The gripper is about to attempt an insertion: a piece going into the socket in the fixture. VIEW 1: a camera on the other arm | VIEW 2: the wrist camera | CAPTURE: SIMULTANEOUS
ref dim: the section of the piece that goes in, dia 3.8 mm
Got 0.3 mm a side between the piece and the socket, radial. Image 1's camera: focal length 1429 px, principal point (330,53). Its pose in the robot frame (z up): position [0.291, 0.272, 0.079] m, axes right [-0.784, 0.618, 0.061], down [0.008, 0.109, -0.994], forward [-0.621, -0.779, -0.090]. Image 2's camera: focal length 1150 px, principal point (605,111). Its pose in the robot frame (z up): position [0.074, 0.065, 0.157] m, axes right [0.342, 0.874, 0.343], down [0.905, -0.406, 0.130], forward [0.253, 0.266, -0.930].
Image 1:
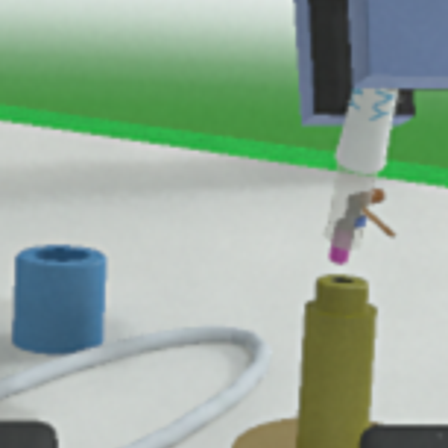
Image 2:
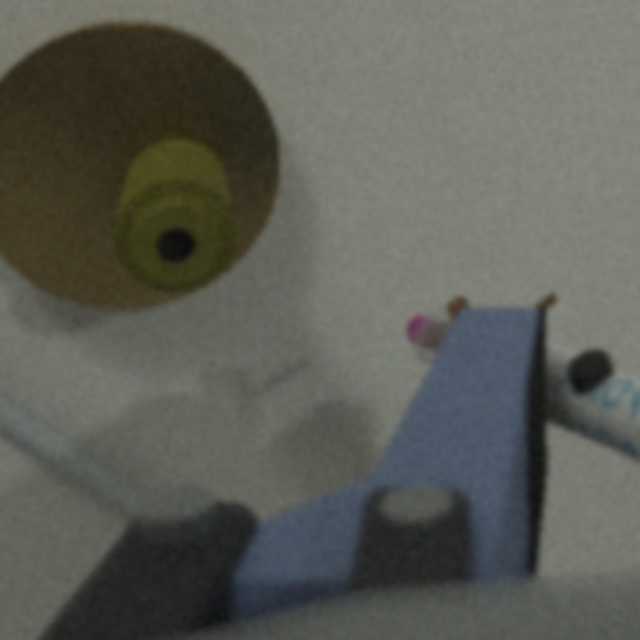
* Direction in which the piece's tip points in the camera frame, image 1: [-0.18, 0.88, 0.43]
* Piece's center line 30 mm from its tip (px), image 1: (369,117)
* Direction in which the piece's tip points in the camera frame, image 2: [-0.67, -0.09, 0.74]
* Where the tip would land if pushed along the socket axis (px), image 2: (402,302)
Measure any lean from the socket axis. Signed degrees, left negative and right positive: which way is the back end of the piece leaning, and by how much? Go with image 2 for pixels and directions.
+21°
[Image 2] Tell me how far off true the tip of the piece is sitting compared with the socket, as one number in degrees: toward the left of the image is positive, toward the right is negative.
21°
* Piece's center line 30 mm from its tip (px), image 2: (572,392)
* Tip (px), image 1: (338,258)
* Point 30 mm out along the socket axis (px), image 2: (175,316)
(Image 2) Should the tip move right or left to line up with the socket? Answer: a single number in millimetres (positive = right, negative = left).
-24.4
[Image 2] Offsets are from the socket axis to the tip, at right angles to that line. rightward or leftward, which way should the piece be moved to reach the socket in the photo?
leftward
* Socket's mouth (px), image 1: (342,280)
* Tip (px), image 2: (418,328)
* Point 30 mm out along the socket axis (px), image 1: (351,135)
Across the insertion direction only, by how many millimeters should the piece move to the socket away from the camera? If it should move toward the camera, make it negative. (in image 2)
-17.6 mm
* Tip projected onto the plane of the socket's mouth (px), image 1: (334,320)
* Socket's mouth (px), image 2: (176,246)
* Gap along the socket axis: 11.5 mm
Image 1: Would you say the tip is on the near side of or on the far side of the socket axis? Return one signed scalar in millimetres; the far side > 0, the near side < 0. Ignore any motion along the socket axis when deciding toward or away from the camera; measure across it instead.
-30.0
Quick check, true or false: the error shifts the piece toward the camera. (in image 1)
True
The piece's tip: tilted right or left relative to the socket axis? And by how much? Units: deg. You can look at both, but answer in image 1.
Left, 8°
